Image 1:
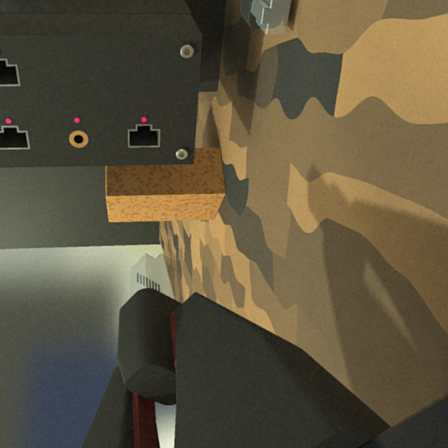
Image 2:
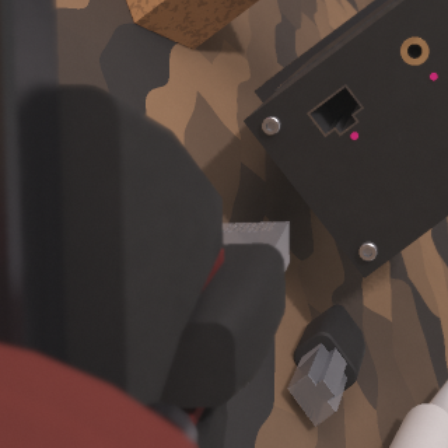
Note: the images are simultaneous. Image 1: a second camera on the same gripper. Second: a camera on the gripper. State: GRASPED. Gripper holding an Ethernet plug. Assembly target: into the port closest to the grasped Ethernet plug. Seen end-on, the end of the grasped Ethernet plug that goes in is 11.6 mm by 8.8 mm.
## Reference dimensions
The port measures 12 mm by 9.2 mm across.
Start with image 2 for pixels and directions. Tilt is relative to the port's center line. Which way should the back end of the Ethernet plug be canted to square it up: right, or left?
It should be canted left.

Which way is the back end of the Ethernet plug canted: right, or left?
It's canted right.
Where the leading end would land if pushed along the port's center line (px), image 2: (338, 113)
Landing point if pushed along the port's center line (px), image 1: (143, 136)
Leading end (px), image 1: (155, 269)
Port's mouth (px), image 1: (144, 138)
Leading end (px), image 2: (253, 242)
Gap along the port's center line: 81.2 mm
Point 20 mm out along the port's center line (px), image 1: (146, 161)

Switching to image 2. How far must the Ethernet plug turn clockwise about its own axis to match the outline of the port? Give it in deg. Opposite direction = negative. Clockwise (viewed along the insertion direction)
-36.2

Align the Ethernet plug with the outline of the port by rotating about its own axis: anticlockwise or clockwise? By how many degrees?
Anticlockwise, 36.2°
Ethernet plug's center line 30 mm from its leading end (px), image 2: (190, 342)
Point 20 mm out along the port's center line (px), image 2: (321, 131)
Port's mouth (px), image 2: (335, 110)
